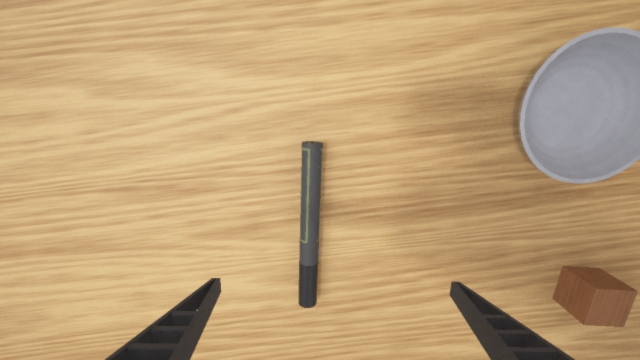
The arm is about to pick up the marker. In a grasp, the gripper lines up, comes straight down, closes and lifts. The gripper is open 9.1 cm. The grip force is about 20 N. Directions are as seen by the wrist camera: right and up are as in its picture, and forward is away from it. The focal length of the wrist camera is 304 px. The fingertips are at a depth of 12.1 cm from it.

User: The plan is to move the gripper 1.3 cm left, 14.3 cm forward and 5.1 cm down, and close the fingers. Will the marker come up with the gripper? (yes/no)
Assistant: yes

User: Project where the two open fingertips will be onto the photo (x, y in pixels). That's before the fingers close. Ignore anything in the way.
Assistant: [259, 287] and [364, 288]

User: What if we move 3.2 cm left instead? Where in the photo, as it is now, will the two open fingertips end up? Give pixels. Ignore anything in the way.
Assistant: [139, 284] and [369, 288]

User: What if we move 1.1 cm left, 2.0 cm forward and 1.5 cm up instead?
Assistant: [211, 237] and [409, 240]

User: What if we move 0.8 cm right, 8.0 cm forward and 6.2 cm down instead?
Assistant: [273, 337] and [410, 339]

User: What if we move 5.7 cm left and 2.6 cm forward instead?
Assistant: [119, 265] and [309, 268]
